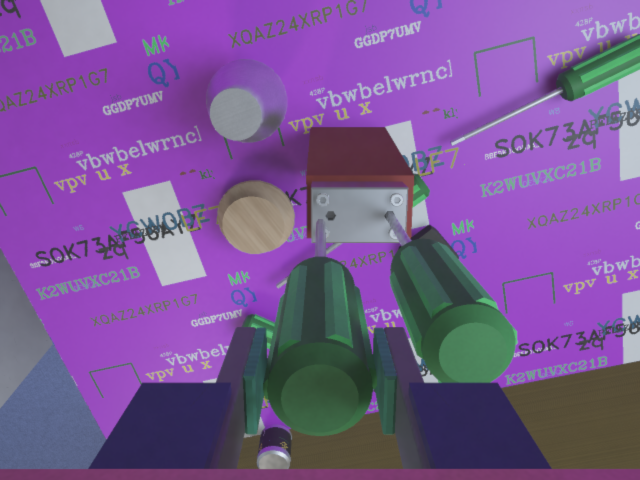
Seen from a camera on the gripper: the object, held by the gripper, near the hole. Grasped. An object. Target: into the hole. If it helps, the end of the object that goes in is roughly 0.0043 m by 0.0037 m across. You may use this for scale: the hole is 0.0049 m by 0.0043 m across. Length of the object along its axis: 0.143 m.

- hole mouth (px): [330, 215]
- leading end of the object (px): [320, 222]
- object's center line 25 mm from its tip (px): [320, 236]
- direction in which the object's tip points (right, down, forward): [0.00, -0.27, 0.96]

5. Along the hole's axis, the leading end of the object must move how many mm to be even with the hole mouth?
Can't tell exactly from nearly end-on: about 0 to 25 mm. A look from the side would help.
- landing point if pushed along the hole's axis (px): [320, 217]
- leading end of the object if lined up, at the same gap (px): [331, 220]

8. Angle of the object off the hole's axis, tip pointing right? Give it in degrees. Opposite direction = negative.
0

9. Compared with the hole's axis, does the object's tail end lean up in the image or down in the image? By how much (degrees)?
0°

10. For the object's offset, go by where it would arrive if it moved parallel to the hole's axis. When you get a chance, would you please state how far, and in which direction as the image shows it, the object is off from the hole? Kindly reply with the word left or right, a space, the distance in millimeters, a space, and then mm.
left 5 mm

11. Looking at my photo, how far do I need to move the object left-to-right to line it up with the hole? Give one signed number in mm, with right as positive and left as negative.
+5 mm

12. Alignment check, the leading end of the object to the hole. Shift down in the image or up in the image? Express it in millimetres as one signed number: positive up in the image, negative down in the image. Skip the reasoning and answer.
1
